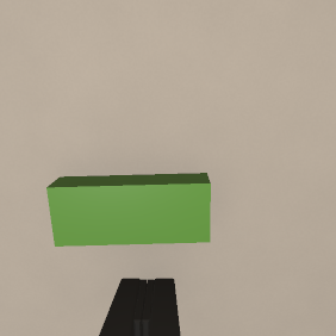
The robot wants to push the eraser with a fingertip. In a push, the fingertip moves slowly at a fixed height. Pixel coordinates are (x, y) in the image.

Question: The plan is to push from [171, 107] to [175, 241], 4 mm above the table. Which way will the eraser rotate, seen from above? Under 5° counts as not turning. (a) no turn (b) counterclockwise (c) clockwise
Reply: c
